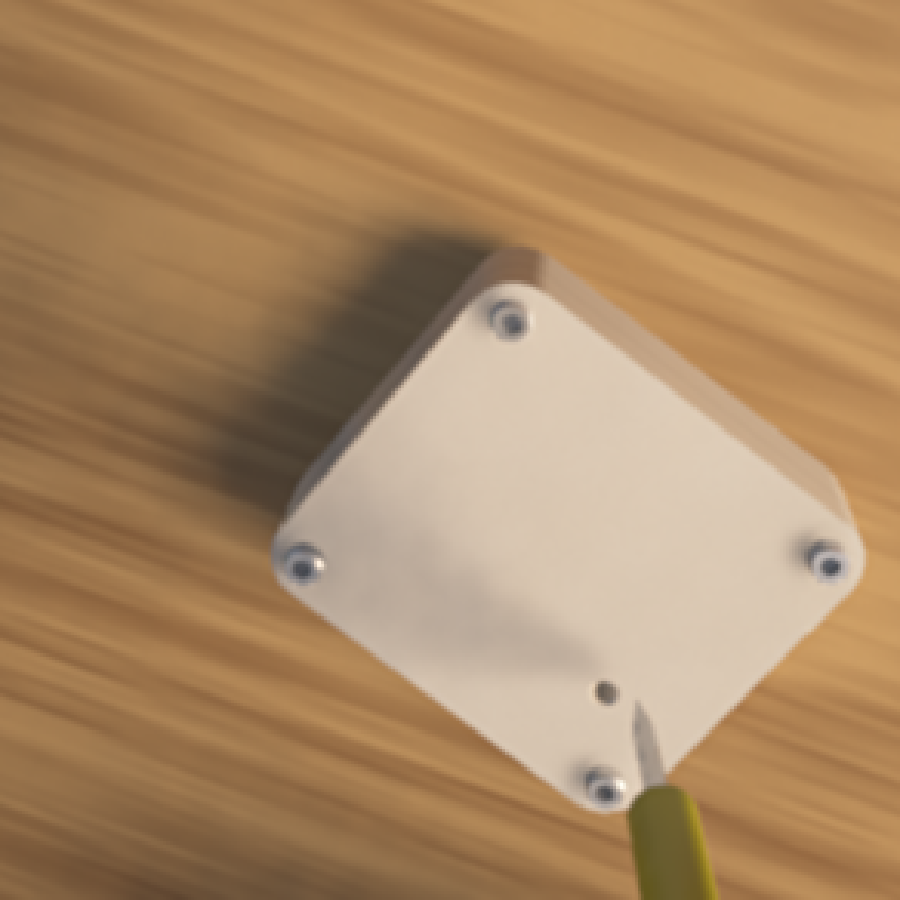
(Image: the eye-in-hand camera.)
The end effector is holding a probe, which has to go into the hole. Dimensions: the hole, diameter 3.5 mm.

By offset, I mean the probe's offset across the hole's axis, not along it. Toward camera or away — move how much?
2 mm away from the camera.
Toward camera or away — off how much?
2 mm toward the camera.
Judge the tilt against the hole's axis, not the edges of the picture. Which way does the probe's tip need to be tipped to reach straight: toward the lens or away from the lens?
Toward the lens, by 3°.
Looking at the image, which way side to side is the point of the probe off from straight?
Left
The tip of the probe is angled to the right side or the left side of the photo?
It is angled to the left side.
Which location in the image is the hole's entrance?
x=604, y=693
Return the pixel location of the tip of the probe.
x=637, y=701
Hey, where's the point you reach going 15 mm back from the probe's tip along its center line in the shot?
x=657, y=798
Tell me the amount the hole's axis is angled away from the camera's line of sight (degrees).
44
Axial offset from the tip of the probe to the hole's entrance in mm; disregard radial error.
3 mm
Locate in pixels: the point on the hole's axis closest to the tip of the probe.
x=604, y=714
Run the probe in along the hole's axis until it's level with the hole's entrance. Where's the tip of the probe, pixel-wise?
x=635, y=681
